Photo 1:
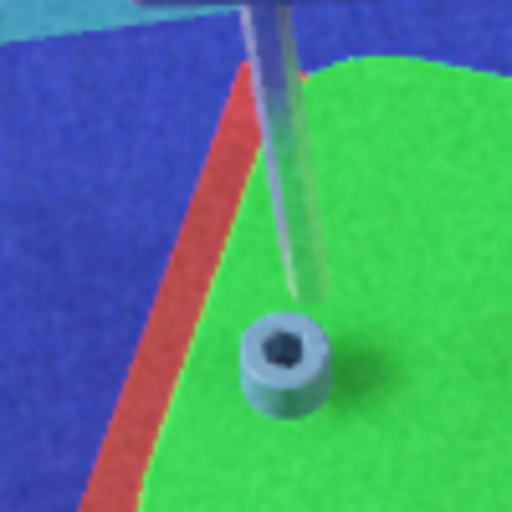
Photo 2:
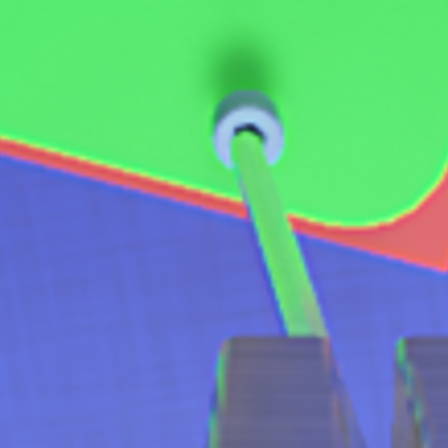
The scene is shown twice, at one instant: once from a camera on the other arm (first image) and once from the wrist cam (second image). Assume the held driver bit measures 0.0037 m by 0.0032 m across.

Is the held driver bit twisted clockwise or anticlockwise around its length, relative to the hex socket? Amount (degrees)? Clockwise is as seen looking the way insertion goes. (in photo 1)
Unclear from this view: probably between 0° and 29° anticlockwise. A closer look or another angle would help.
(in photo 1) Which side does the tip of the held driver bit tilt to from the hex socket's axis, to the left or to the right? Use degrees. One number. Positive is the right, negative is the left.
+4
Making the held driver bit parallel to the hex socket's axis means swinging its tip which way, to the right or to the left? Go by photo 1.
left
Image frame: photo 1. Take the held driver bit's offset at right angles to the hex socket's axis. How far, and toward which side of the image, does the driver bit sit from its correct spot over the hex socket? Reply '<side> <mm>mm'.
right 2.2mm
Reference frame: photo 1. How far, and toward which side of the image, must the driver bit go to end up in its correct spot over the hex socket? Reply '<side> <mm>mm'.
left 2.2mm
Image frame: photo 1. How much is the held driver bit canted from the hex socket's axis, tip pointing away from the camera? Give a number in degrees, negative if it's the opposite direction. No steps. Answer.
+5
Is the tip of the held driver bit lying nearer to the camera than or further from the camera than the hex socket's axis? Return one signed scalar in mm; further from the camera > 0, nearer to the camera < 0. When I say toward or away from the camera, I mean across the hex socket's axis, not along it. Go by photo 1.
+0.8
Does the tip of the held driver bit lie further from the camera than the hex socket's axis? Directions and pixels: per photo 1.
yes
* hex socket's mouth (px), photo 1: [285, 347]
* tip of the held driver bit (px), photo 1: [309, 288]
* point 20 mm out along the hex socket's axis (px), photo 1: [281, 213]
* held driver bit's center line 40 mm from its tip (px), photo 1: [268, 26]
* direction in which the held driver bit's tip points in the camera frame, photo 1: [0.12, 0.56, 0.82]
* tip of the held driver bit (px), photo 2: [244, 146]
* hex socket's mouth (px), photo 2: [248, 139]
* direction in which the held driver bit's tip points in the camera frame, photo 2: [-0.10, -0.25, 0.96]
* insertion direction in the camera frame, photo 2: [0.00, -0.18, 0.98]
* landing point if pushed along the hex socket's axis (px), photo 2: [241, 120]
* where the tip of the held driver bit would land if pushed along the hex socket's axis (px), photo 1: [310, 339]
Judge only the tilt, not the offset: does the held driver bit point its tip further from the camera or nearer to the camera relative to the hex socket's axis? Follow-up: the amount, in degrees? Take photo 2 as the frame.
nearer, 4°
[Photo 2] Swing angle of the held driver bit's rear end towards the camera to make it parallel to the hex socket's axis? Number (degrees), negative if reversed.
+4
